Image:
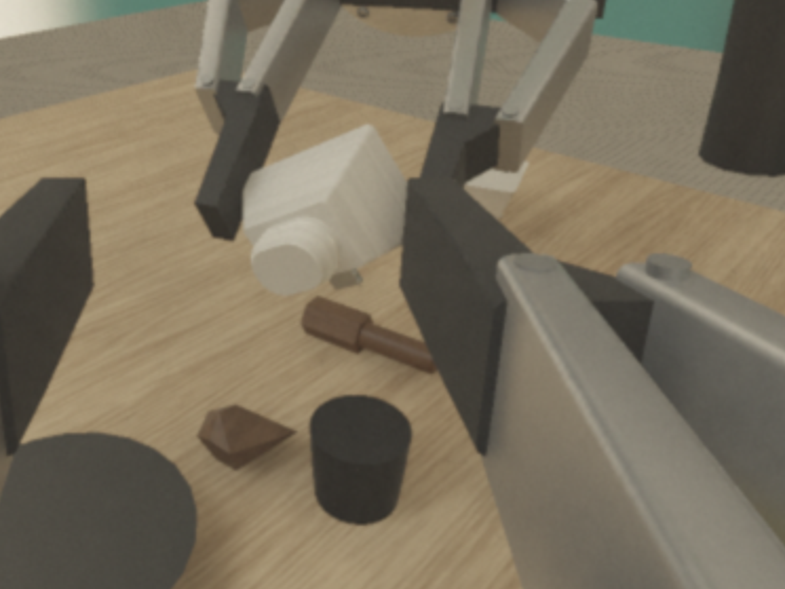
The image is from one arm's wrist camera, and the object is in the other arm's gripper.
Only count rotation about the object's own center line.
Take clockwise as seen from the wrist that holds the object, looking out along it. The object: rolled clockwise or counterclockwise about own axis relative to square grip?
Clockwise
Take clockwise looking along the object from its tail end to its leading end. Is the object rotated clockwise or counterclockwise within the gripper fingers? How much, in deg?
Clockwise, 31 degrees
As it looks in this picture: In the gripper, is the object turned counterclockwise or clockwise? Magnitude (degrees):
Counterclockwise, 31 degrees
